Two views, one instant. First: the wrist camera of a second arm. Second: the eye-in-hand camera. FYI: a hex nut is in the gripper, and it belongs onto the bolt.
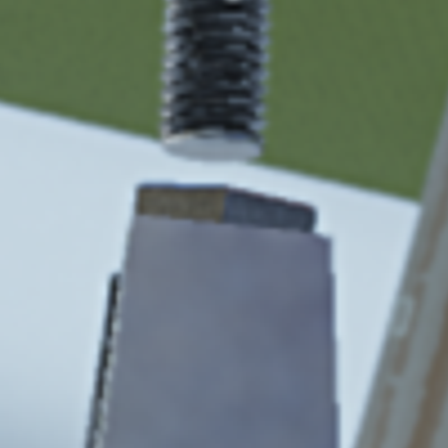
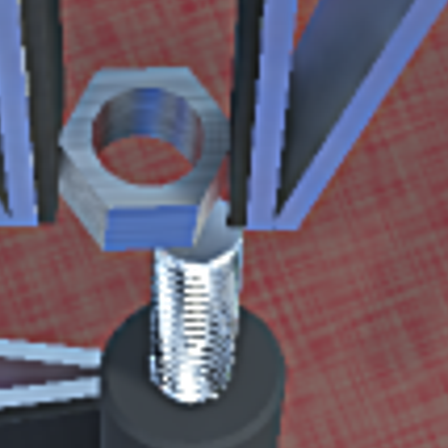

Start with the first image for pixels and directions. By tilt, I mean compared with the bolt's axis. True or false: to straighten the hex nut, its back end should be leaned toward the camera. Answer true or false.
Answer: true
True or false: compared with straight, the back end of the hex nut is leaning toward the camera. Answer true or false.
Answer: false
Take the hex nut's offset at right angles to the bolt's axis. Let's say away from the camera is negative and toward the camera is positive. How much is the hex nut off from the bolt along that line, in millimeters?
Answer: +3.6 mm
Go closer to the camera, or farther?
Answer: Farther.
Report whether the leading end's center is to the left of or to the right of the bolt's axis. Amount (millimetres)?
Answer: right, 1.1 mm
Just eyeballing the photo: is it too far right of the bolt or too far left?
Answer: It's too far right.
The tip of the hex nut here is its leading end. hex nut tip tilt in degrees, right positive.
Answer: 5
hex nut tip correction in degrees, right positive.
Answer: -5
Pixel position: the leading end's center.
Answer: (228, 200)
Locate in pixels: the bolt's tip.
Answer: (211, 151)
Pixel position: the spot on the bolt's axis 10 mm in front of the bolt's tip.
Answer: (202, 329)
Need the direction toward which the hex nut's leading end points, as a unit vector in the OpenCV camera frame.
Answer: [0.15, -0.98, 0.15]
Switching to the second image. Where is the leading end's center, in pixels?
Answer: (141, 184)
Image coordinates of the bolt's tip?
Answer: (198, 229)
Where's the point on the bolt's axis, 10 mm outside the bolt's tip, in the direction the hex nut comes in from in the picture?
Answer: (202, 125)
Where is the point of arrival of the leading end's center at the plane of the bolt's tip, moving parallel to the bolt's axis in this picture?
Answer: (141, 219)
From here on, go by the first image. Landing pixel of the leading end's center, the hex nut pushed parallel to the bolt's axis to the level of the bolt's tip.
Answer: (231, 135)
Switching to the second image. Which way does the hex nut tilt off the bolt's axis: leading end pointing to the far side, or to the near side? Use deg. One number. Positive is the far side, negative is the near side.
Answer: 5
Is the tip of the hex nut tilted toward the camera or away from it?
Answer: away
